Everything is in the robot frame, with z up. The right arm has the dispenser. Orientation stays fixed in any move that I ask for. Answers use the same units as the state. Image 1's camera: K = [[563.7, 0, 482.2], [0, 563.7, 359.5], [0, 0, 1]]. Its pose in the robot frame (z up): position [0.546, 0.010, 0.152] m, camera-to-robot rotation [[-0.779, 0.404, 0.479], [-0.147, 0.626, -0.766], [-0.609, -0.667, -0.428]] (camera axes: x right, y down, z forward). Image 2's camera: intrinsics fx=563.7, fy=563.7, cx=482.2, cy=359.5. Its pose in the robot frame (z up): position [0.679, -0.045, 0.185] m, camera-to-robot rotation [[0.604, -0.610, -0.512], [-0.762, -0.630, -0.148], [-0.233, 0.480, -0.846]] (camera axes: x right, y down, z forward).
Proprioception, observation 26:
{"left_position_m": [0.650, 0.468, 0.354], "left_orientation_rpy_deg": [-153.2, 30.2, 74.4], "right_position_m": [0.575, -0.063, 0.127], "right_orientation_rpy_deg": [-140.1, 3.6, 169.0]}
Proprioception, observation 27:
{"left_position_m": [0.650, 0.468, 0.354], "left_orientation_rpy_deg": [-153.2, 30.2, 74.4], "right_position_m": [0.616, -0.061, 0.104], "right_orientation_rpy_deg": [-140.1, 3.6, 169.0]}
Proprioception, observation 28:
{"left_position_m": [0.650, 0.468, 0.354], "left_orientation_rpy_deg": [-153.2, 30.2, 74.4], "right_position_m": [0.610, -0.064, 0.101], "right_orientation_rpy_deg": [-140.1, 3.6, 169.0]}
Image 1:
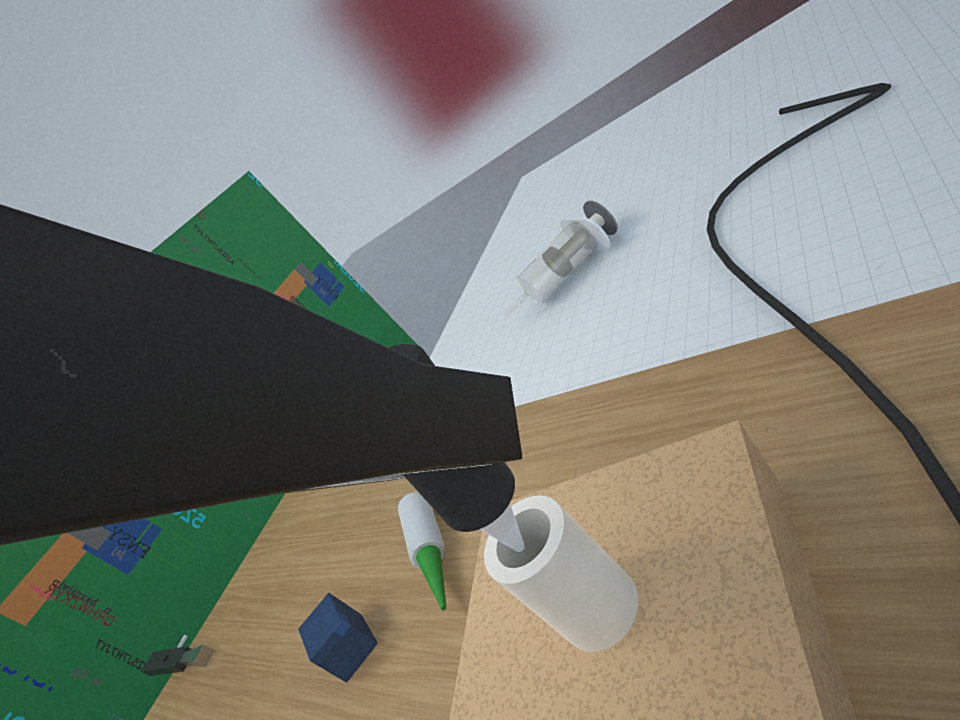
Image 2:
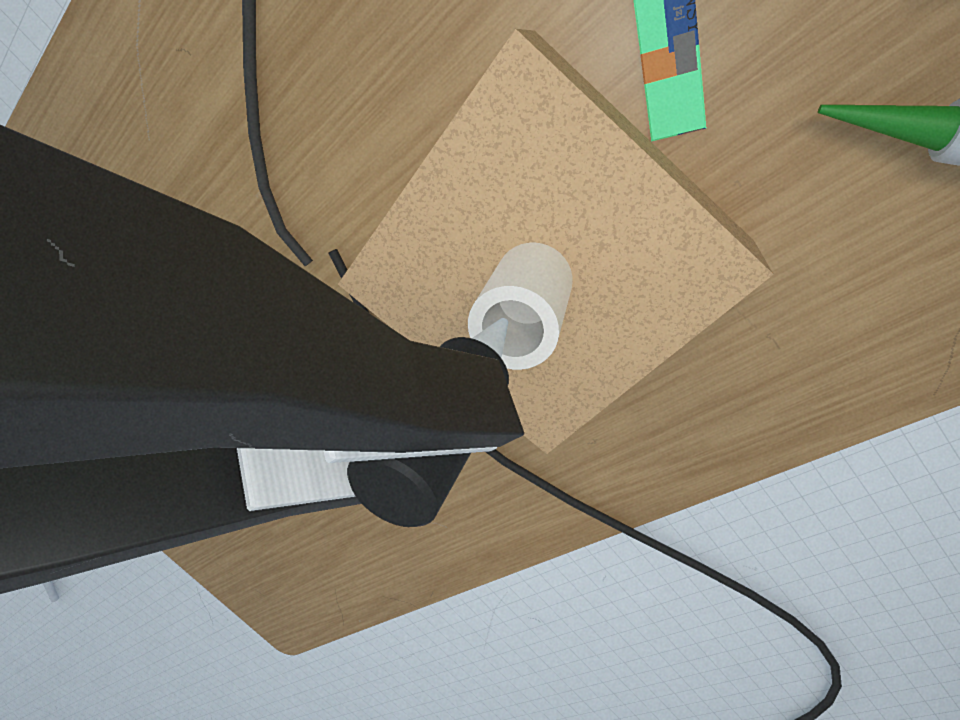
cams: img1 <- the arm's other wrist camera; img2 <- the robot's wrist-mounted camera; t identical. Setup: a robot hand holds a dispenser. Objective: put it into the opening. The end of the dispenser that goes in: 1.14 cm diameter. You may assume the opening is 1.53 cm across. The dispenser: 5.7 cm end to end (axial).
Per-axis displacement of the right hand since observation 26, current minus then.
[0.035, -0.001, -0.026]
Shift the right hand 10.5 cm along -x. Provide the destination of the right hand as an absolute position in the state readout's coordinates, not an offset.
[0.505, -0.064, 0.101]
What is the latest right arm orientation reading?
[-140.1, 3.6, 169.0]
